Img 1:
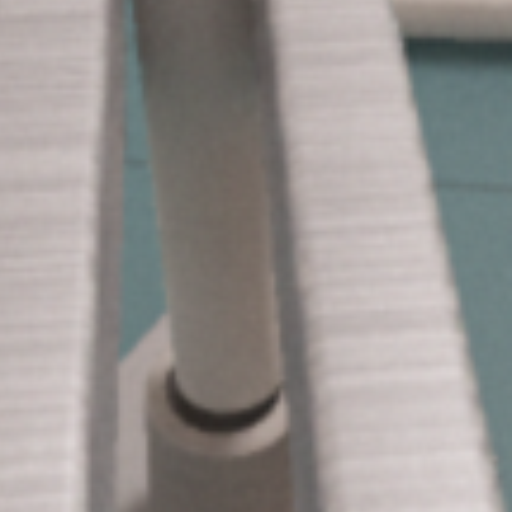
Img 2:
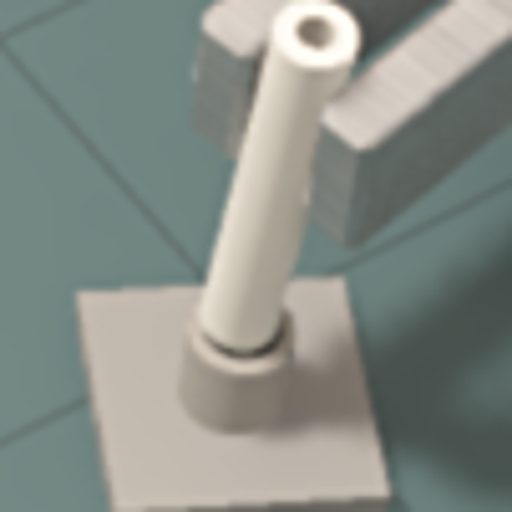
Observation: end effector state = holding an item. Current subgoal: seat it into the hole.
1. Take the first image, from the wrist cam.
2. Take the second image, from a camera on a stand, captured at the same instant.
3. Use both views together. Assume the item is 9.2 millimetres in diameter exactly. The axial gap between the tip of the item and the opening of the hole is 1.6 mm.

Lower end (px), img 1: (231, 362)
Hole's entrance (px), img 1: (224, 383)
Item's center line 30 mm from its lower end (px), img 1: (196, 43)
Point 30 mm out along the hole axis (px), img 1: (214, 63)
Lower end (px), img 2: (238, 318)
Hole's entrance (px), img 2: (242, 328)
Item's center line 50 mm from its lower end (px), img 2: (310, 56)
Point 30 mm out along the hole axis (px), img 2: (272, 165)
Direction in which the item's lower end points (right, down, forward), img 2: [-0.06, 0.56, 0.83]
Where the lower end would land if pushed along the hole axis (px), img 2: (237, 326)
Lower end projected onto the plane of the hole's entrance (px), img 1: (231, 379)
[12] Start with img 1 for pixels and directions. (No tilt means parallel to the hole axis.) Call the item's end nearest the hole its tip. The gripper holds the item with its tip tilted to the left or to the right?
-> The tip is tilted to the right.
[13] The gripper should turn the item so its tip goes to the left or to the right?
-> So the tip goes to the left.
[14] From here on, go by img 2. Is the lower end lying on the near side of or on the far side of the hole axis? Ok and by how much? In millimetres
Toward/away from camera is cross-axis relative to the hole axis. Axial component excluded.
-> Far side, 0.1 mm
